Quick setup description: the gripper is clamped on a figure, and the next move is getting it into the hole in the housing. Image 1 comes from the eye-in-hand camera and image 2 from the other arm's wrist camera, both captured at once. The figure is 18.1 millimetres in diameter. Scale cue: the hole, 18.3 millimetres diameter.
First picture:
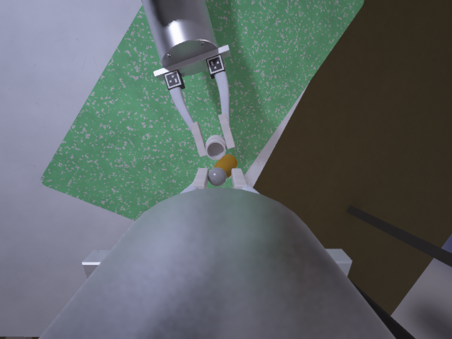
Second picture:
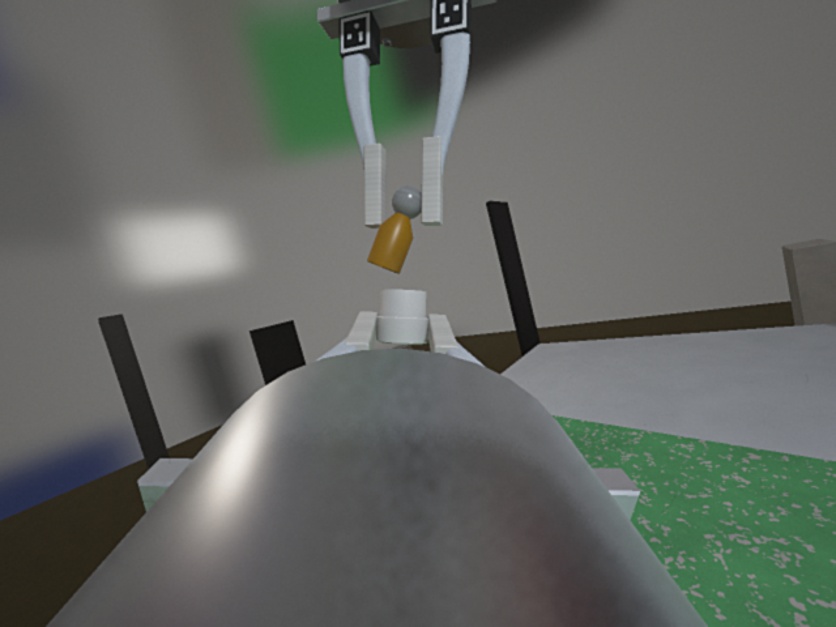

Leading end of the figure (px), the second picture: (383, 267)
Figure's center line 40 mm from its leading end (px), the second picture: (411, 193)
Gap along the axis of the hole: 12.4 mm
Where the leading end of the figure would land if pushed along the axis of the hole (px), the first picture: (228, 158)
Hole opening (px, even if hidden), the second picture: (403, 291)
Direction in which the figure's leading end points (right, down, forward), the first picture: [0.33, -0.39, 0.86]
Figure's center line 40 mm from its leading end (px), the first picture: (214, 179)
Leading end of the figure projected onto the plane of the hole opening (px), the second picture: (382, 292)
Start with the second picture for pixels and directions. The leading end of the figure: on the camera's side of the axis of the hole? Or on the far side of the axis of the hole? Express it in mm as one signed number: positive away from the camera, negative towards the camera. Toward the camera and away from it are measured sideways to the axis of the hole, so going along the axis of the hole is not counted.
+12.8
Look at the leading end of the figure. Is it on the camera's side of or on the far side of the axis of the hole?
Far side
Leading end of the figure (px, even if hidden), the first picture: (229, 162)
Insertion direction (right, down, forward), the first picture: [-0.02, -0.41, 0.91]
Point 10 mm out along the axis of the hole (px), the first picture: (215, 153)
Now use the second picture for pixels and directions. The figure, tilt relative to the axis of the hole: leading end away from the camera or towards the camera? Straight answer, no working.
Away
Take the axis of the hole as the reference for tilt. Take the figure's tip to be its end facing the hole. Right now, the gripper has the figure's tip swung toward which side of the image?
Left
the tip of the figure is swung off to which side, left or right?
left
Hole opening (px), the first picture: (215, 150)
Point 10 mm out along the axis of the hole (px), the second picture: (404, 270)
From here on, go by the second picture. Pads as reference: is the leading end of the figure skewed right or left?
Left
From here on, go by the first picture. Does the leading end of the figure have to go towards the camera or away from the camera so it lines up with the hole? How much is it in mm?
Towards, 9.0 mm
